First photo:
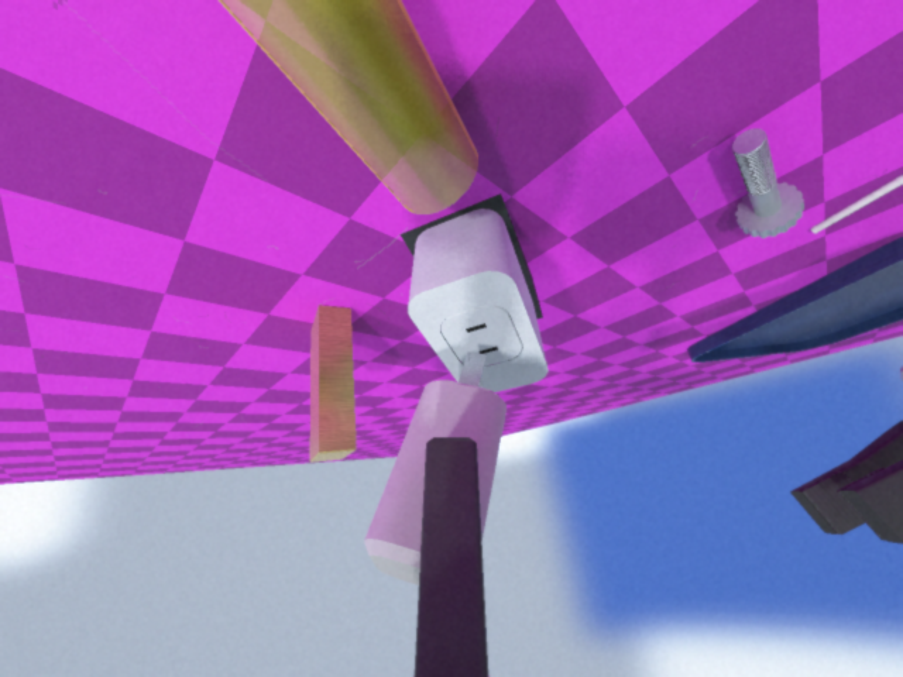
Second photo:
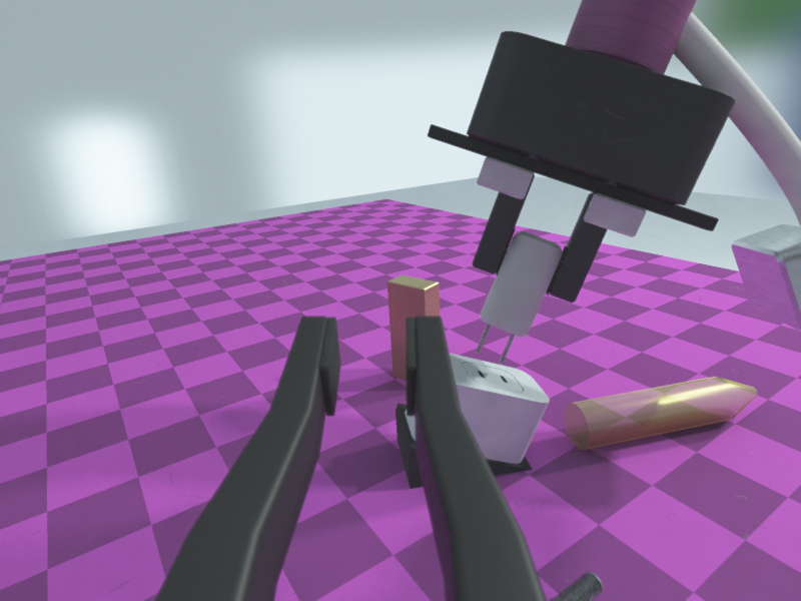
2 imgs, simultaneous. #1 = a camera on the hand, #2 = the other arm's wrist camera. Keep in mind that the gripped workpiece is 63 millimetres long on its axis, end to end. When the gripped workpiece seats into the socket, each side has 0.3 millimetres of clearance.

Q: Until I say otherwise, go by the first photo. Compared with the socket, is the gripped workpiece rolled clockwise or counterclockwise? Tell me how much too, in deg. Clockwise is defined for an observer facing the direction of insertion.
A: clockwise, 24°

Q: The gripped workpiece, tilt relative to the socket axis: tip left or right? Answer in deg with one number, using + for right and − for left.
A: 15

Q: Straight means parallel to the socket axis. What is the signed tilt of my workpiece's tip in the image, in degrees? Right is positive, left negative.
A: 15°

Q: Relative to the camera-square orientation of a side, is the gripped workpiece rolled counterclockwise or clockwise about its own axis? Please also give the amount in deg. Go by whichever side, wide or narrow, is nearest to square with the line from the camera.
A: counterclockwise, 7°

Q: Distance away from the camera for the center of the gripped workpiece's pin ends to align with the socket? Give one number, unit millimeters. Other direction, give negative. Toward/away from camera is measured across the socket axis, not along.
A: -4.8

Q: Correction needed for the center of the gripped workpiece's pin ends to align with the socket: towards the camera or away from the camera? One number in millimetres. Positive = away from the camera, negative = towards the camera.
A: -4.8

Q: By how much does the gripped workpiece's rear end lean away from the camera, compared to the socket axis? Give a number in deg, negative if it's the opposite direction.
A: -4
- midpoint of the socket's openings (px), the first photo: (482, 339)
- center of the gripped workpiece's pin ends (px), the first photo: (476, 366)
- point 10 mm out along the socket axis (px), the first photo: (484, 362)
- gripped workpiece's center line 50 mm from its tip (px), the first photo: (433, 515)
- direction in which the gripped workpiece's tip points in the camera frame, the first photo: [0.26, -0.69, 0.67]
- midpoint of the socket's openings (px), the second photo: (492, 376)
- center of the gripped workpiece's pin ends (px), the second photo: (488, 357)
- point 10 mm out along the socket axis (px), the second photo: (499, 359)
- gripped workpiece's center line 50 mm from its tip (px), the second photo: (528, 265)
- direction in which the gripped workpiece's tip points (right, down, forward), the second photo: [-0.39, 0.92, 0.03]
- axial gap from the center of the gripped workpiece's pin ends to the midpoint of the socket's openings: 7.7 mm
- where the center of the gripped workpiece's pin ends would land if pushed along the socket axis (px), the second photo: (483, 371)
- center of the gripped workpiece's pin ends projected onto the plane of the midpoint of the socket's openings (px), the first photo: (475, 349)

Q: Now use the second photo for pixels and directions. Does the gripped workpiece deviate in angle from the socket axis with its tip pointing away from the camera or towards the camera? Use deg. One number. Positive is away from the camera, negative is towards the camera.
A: -15

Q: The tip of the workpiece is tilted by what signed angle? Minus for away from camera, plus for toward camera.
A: +15°
